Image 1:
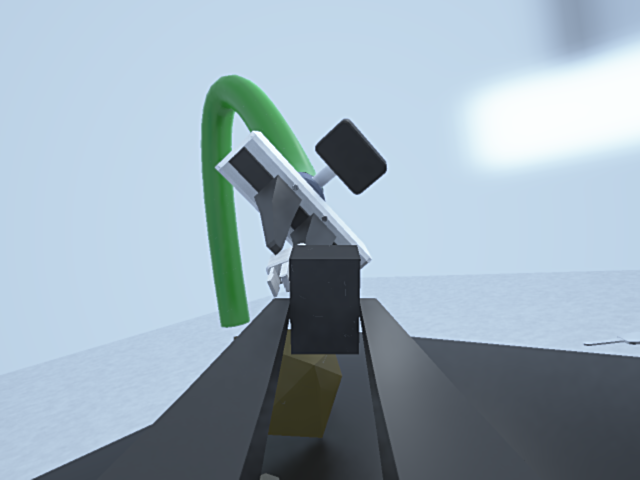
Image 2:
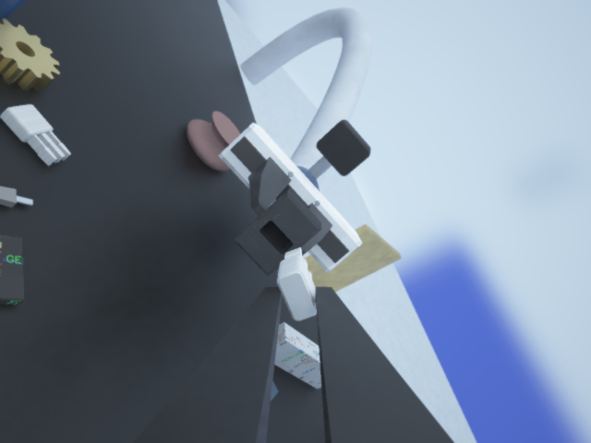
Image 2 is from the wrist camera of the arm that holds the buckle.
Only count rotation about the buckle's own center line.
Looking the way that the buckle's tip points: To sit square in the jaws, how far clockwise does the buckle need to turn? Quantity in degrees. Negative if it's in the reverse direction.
21
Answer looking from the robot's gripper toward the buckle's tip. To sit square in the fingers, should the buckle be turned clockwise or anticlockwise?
Clockwise
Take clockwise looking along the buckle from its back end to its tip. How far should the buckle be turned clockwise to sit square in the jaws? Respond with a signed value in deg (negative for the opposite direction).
21
